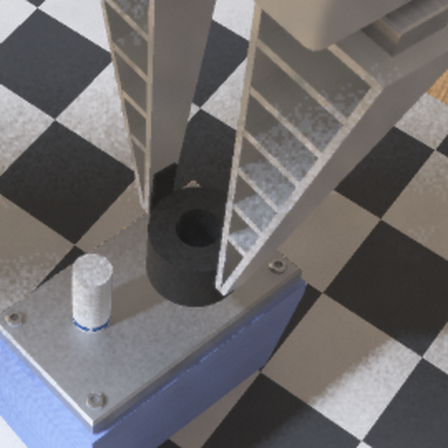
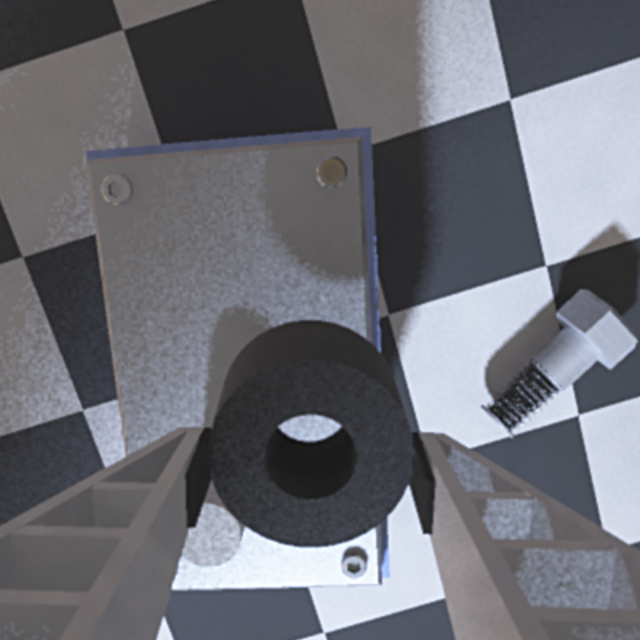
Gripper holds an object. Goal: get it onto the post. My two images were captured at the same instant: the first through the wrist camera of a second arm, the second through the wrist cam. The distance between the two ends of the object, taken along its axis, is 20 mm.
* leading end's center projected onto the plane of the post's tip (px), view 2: (309, 402)
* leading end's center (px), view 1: (193, 266)
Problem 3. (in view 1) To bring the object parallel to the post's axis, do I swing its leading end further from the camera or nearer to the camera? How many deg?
nearer, 5.2°
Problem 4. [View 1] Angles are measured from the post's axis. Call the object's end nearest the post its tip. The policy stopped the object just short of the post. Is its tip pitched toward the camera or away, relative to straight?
Its tip is pitched away from the camera.
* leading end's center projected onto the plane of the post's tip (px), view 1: (193, 268)
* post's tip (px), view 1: (92, 269)
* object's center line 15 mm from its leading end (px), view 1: (197, 238)
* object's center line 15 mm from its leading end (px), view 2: (310, 443)
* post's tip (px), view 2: (206, 535)
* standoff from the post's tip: 1.4 mm
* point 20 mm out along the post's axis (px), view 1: (92, 227)
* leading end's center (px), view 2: (309, 404)
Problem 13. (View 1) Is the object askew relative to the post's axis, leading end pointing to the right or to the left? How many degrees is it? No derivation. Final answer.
right, 1.1°
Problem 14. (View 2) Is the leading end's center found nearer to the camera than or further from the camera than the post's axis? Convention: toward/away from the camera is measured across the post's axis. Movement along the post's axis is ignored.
nearer
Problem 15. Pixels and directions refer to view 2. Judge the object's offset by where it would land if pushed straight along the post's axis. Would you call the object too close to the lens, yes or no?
Yes
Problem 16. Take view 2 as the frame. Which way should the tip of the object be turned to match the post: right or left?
Right
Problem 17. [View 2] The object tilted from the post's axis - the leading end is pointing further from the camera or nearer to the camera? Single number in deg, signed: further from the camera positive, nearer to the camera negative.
-3.2
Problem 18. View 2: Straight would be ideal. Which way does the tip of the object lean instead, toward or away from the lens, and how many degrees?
Toward the lens, 3.2°
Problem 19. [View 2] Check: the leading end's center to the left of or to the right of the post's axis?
right
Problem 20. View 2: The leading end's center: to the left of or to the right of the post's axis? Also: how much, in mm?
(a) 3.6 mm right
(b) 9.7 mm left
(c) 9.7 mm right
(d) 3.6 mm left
c
